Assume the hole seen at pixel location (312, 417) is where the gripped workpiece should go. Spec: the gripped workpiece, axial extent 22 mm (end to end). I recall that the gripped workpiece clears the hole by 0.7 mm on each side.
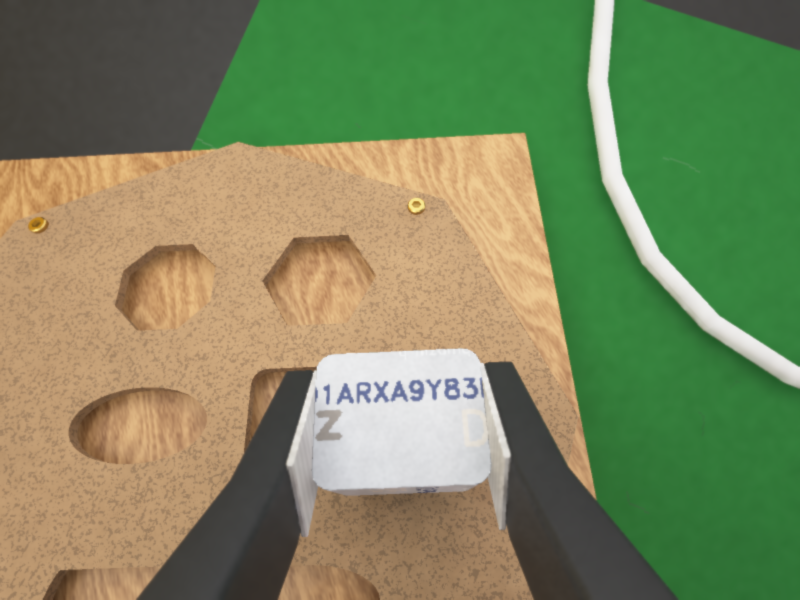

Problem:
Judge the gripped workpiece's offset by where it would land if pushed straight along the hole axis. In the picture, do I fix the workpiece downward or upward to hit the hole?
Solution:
Fix it upward in the picture.

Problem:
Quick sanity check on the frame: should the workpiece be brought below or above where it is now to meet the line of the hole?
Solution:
Above

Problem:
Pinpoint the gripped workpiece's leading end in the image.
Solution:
(403, 435)

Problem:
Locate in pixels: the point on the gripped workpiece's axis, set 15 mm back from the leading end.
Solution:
(401, 422)

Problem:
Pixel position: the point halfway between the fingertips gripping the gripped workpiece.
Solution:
(400, 398)

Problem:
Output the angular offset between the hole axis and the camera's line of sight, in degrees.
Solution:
17

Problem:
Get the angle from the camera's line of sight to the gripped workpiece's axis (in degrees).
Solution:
9

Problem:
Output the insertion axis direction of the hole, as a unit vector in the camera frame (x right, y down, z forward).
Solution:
[0.04, 0.42, 0.91]

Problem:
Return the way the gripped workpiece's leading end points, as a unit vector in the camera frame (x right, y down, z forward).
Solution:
[0.04, 0.42, 0.91]

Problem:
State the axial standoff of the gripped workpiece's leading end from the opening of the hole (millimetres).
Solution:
7.0

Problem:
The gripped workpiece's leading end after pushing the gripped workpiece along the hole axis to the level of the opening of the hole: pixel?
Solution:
(404, 440)

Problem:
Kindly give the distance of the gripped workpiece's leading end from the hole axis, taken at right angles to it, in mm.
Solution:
22.2
